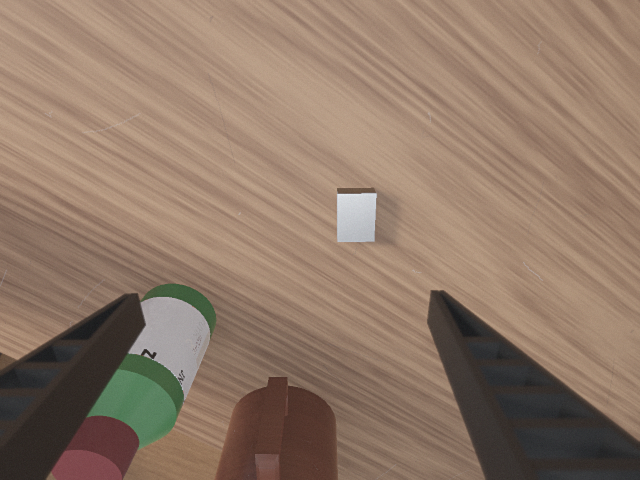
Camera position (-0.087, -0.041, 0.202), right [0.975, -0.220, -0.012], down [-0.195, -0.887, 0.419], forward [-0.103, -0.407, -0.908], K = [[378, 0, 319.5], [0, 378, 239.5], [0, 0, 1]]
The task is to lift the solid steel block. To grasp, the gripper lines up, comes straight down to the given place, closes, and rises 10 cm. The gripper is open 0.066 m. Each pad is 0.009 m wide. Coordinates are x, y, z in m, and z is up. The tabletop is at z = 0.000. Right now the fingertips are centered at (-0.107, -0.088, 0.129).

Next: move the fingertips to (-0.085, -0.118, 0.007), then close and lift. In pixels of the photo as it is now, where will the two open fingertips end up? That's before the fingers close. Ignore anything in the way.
(297, 216) and (417, 214)

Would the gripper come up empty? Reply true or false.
false

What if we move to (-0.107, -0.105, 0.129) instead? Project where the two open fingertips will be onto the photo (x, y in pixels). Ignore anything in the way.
(170, 365) and (435, 363)

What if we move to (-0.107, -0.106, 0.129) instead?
(171, 368) and (436, 366)

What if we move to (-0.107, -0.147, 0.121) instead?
(230, 447) and (442, 446)

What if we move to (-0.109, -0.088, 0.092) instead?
(187, 242) and (393, 240)

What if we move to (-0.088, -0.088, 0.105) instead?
(241, 247) and (475, 244)

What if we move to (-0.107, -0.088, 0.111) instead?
(170, 270) and (412, 267)
